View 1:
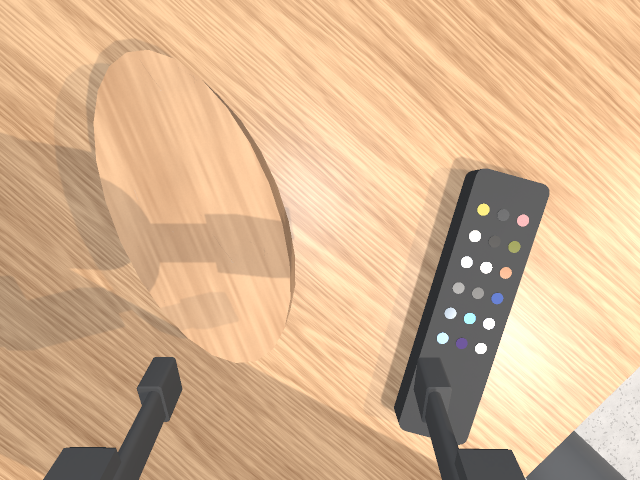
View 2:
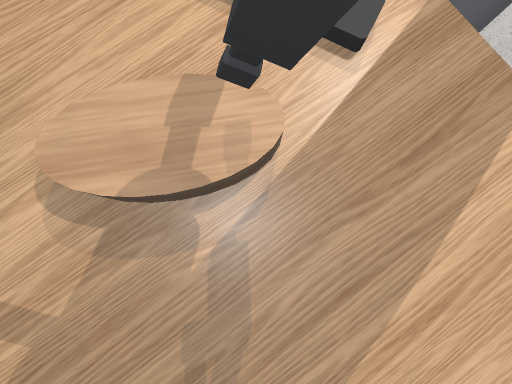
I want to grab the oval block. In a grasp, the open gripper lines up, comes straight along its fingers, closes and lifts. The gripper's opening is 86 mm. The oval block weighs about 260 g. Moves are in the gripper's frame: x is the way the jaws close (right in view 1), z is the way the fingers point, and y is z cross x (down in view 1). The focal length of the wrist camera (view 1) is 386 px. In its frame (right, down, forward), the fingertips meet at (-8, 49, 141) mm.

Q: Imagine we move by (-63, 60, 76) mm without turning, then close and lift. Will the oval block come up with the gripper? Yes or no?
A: No

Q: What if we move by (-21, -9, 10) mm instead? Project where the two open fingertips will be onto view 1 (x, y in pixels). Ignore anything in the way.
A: (128, 336) and (354, 336)

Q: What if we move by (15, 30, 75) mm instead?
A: (258, 313) and (408, 313)
